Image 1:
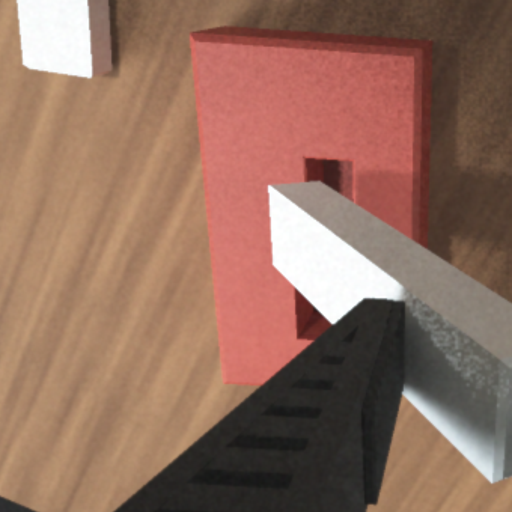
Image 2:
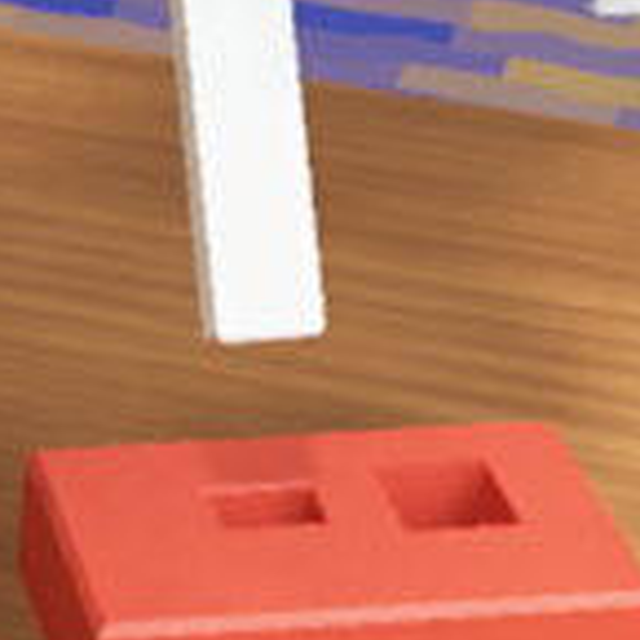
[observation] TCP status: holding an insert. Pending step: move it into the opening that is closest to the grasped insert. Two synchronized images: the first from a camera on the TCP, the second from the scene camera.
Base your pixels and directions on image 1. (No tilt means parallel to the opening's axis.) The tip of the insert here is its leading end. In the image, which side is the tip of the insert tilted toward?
Left

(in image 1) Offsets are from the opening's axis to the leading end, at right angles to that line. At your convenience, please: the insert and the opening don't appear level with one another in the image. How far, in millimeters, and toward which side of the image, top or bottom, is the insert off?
Toward the top, 3.5 mm

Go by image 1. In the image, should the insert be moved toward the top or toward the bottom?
Bottom
